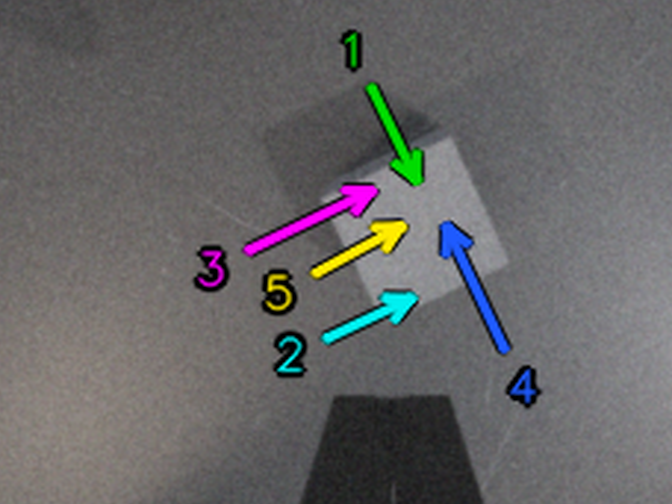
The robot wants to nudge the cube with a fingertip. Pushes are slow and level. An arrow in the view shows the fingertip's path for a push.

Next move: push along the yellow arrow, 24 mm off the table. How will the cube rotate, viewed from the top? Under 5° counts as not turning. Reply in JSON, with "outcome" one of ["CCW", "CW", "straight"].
{"outcome": "straight"}
